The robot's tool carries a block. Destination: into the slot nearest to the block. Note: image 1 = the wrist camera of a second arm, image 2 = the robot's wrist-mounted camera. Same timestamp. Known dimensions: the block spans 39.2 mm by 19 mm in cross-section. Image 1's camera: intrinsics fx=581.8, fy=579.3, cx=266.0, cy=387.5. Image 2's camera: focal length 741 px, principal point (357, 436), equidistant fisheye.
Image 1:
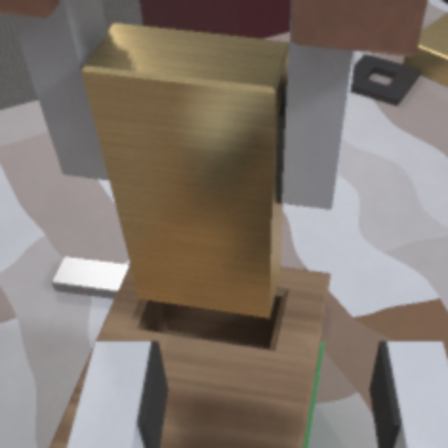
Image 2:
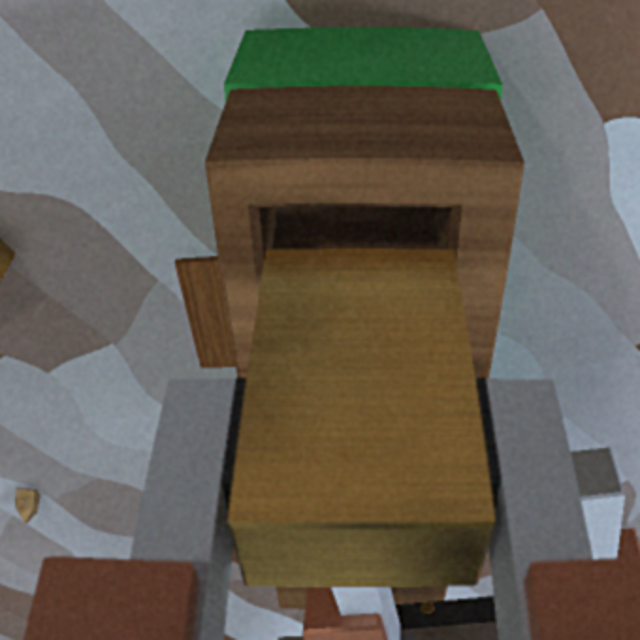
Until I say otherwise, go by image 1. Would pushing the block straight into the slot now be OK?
Yes. It's lined up and straight, so push it straight in.
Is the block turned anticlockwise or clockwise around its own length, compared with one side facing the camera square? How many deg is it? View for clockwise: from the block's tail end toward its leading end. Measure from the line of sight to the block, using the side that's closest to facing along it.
clockwise, 17.4 degrees
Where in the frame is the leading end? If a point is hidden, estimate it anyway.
(211, 286)
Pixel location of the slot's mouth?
(210, 308)
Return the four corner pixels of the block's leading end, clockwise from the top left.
(159, 257), (277, 274), (267, 317), (142, 298)
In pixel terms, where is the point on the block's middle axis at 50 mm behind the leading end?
(196, 136)
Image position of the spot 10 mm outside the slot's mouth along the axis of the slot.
(208, 286)
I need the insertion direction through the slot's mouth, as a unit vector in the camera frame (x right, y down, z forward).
[-0.01, 0.55, 0.84]
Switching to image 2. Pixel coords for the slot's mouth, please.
(355, 251)
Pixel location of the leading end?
(360, 282)
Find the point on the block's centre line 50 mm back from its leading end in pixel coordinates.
(361, 465)
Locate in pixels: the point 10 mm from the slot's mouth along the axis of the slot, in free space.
(355, 278)
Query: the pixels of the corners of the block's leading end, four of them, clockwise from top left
(270, 250), (450, 250), (443, 313), (276, 313)
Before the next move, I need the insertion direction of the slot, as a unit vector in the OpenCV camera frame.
[0.00, -0.76, 0.64]
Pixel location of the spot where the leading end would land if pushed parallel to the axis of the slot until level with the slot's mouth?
(359, 253)
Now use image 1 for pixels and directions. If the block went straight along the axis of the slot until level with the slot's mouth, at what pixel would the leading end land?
(213, 309)
